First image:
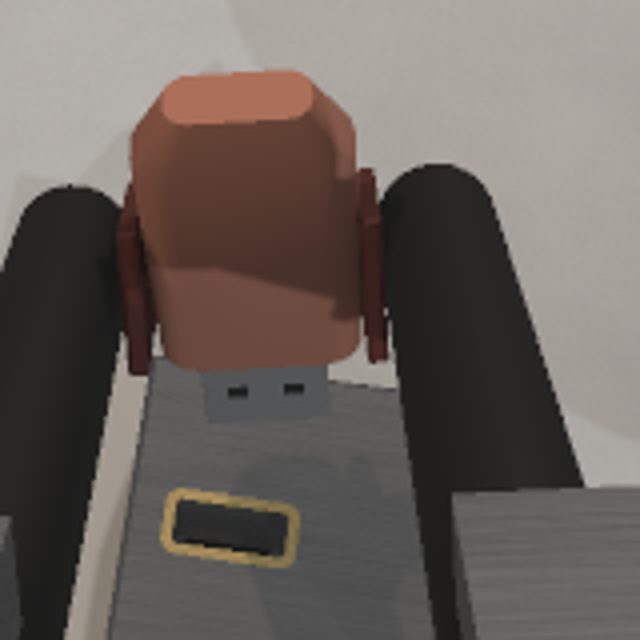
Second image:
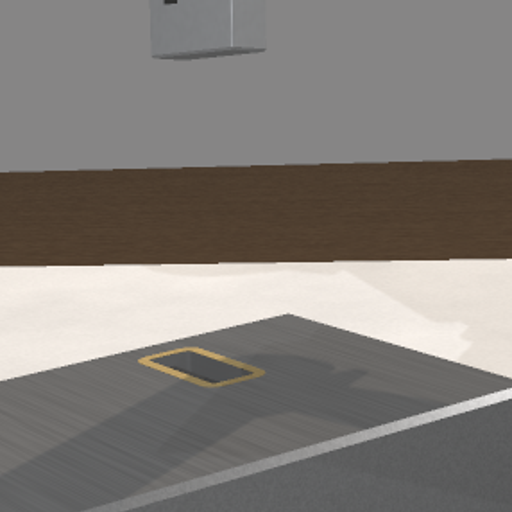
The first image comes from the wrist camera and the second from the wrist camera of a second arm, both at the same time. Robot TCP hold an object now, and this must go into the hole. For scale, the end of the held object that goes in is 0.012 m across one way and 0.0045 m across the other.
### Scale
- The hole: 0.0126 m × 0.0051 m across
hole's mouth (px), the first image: (230, 528)
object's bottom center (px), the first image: (268, 402)
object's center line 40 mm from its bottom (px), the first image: (242, 146)
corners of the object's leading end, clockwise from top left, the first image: (207, 386), (328, 380), (330, 419), (208, 425)
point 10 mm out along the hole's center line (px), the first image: (234, 496)
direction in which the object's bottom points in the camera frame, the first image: [0.09, 0.65, 0.75]
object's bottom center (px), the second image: (208, 55)
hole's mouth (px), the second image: (200, 366)
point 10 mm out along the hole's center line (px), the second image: (192, 270)
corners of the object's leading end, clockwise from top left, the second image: (149, 58), (232, 49), (268, 51), (185, 60)
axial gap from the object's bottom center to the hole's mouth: 30.8 mm
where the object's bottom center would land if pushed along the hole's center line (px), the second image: (231, 366)
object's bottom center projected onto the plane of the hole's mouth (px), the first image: (252, 511)
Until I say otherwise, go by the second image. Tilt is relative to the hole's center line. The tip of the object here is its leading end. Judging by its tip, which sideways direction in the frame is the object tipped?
Left
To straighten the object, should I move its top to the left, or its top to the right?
Top to the left
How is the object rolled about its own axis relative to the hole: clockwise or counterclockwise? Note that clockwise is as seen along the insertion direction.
counterclockwise
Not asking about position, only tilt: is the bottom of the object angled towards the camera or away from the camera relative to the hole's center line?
towards
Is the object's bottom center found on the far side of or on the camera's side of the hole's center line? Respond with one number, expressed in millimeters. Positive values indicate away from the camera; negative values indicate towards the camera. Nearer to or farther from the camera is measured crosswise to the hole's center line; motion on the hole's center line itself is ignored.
-0.6
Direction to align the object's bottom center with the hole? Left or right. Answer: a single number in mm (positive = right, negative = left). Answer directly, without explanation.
-3.1
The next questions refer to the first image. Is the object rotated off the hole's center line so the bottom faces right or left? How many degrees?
right, 7 degrees
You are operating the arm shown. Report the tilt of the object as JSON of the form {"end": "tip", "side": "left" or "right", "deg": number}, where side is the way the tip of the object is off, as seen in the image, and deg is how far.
{"end": "tip", "side": "right", "deg": 7}
